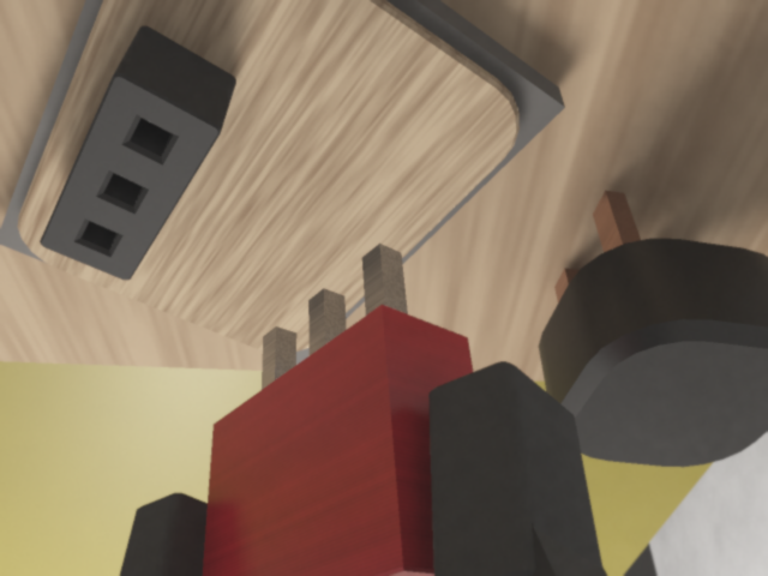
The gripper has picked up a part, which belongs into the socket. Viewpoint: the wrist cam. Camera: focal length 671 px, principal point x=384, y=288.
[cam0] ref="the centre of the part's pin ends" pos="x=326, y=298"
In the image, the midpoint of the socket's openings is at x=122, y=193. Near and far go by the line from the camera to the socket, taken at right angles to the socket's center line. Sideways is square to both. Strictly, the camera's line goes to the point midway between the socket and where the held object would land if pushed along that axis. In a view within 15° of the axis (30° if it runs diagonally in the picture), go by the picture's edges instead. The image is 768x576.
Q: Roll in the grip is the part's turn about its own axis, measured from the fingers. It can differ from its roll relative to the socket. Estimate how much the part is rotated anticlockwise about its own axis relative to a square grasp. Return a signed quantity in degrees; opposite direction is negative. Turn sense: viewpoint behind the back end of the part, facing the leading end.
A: 11
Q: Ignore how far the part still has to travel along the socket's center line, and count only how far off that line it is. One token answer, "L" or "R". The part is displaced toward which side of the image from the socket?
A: R
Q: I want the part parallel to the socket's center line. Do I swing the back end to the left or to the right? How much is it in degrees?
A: Left, 8°
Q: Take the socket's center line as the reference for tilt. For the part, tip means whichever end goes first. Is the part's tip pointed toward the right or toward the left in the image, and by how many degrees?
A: Toward the left, 8°
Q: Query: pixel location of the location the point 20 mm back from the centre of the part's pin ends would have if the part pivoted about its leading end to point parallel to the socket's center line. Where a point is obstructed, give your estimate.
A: x=314, y=423
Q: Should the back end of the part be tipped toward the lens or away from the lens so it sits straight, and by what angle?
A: Toward the lens, 7°
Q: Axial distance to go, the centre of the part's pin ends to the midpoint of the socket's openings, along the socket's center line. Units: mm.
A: 19 mm
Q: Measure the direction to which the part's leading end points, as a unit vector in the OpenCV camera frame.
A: [-0.07, -0.83, 0.55]
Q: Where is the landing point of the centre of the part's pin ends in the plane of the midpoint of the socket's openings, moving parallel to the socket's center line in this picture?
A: x=335, y=206
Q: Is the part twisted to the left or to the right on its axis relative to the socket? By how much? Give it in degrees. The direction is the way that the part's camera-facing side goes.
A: Right, 4°
